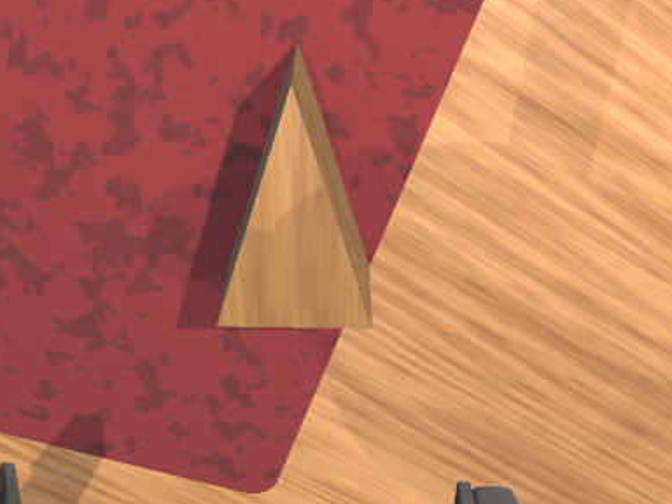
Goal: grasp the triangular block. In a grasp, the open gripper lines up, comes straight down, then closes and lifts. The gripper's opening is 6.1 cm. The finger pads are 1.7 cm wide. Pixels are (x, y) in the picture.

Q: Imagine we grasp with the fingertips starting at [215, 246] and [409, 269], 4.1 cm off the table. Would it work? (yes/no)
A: no
